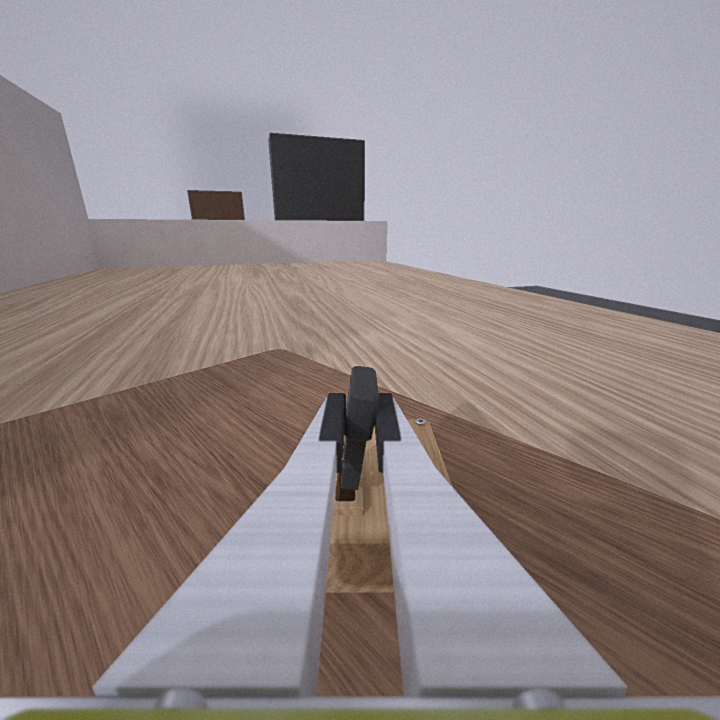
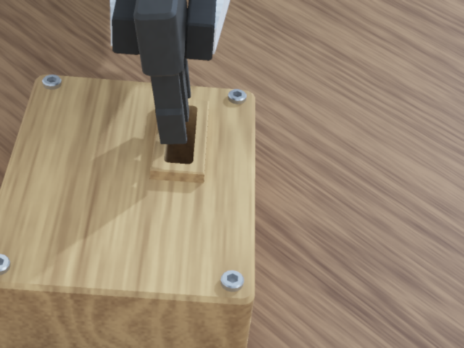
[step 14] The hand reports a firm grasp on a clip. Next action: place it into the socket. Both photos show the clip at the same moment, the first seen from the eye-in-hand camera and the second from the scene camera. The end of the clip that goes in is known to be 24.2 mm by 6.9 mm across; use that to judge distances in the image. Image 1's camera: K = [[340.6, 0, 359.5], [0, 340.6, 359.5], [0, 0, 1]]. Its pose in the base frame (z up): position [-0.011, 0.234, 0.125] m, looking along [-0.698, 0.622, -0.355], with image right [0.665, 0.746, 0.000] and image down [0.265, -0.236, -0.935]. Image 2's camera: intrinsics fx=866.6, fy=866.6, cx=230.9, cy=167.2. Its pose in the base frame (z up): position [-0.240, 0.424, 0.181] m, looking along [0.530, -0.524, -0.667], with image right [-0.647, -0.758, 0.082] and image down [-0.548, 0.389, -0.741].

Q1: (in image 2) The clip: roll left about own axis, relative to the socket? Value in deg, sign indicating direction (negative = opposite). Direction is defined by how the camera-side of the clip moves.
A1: 0

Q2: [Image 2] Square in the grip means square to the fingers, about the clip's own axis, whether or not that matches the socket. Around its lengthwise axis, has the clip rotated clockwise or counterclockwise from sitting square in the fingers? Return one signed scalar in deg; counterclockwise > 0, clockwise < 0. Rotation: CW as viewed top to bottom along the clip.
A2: 0

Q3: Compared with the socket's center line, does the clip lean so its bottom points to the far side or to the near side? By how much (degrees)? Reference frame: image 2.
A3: 0°

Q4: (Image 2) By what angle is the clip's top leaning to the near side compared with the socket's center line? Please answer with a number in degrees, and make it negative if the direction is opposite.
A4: 0

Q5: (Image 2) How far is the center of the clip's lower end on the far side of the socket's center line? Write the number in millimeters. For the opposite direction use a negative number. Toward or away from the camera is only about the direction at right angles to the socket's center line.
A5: +0.6

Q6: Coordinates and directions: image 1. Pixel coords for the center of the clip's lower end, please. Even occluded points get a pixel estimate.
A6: [349, 470]

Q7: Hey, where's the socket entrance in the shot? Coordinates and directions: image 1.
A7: [346, 479]

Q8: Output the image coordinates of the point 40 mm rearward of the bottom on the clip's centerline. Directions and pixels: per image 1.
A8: [364, 382]

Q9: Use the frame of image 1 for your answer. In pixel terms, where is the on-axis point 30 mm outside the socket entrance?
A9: [345, 415]

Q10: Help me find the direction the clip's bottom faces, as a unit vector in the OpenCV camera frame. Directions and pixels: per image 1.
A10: [-0.14, 0.93, 0.35]

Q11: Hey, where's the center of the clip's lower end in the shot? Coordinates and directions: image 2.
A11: [176, 117]

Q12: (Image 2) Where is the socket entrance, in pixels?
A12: [181, 133]

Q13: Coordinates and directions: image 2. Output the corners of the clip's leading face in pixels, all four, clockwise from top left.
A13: [166, 94], [191, 93], [186, 143], [160, 144]

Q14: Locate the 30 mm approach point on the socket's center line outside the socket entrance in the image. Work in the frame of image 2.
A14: [186, 41]

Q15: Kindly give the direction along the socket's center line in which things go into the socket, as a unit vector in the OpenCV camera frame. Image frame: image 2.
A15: [-0.08, 0.74, 0.67]

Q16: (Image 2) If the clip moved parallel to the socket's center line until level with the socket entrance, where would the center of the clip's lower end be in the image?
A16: [175, 131]

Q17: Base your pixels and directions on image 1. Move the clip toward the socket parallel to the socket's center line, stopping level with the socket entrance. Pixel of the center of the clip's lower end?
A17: [350, 479]
